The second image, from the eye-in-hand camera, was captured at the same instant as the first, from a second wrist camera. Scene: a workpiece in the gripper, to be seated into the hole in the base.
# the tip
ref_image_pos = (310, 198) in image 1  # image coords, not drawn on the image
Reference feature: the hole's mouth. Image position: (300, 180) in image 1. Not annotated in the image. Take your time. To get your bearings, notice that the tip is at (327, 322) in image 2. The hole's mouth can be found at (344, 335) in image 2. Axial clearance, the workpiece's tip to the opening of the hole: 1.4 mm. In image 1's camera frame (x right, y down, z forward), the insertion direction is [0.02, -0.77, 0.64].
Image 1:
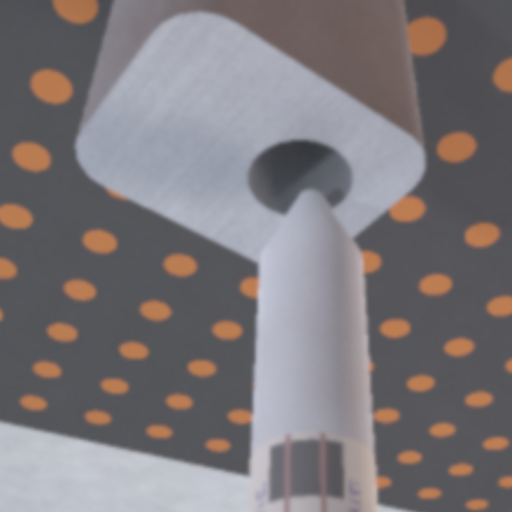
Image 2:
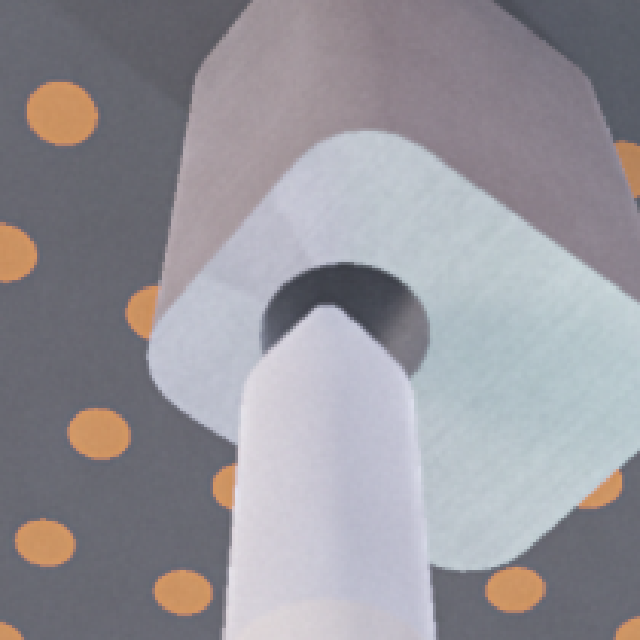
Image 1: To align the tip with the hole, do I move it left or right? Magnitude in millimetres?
2 mm left

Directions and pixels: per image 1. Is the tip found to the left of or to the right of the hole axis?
right

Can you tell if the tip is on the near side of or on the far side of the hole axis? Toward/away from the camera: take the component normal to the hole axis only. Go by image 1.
far side
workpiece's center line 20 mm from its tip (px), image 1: (311, 306)
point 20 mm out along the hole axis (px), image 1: (299, 286)
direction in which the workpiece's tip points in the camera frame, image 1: [0.02, -0.77, 0.64]
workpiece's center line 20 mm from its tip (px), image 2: (328, 463)
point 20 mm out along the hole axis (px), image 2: (348, 476)
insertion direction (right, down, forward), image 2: [0.03, -0.51, 0.86]
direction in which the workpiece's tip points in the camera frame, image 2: [0.03, -0.51, 0.86]
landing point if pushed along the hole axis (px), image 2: (327, 313)
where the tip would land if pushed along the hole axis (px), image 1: (310, 191)

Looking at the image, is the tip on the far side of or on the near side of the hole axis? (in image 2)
near side

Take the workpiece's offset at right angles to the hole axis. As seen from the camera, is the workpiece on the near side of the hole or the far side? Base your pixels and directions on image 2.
near
